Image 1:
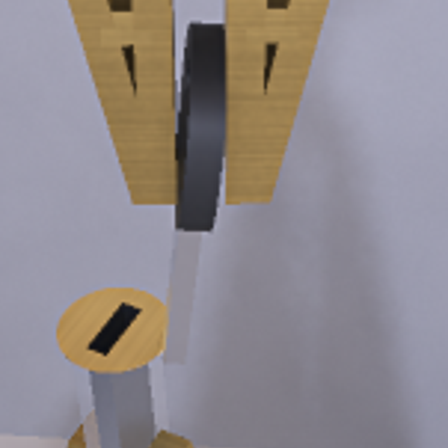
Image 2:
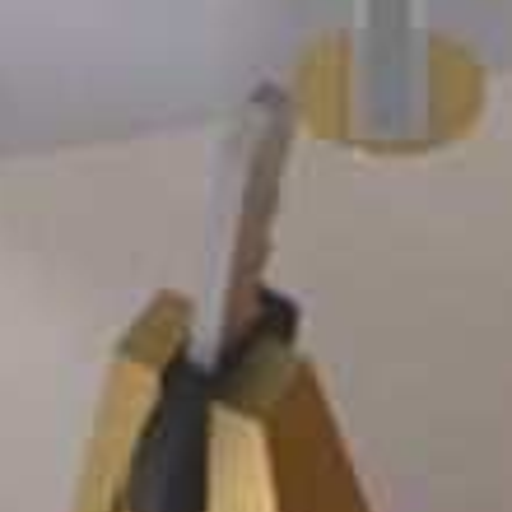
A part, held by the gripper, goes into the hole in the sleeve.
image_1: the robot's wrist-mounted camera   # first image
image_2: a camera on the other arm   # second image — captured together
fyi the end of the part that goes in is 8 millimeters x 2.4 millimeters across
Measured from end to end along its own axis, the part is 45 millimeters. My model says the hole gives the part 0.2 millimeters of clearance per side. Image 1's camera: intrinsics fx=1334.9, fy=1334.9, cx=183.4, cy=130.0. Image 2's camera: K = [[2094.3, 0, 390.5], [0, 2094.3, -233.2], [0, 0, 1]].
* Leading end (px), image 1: (172, 353)
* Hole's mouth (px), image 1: (114, 328)
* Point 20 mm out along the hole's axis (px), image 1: (98, 202)
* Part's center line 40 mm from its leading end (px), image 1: (204, 87)
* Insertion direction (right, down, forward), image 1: [0.06, 0.79, 0.61]
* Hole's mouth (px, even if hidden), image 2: (387, 86)
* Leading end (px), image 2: (268, 96)
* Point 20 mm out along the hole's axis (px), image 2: (385, 281)
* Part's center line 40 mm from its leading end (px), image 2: (207, 448)
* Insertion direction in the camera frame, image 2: [0.01, -0.83, -0.56]
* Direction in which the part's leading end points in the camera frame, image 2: [0.16, -0.81, -0.57]
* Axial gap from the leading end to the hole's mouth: 0 mm
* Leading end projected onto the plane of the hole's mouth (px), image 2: (268, 92)
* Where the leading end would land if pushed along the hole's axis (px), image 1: (172, 355)
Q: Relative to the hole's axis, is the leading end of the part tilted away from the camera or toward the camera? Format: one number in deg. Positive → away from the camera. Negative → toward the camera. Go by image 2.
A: -1.5
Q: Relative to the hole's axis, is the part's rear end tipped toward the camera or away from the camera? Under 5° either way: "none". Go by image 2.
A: none
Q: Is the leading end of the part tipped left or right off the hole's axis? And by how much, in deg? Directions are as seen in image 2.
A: Right, 8.4°
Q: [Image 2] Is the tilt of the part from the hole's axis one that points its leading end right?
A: Yes
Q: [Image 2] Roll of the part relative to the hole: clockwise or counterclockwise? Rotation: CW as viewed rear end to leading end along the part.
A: Counterclockwise
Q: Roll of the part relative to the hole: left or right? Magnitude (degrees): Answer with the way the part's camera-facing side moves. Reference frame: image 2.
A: Left, 29.0°
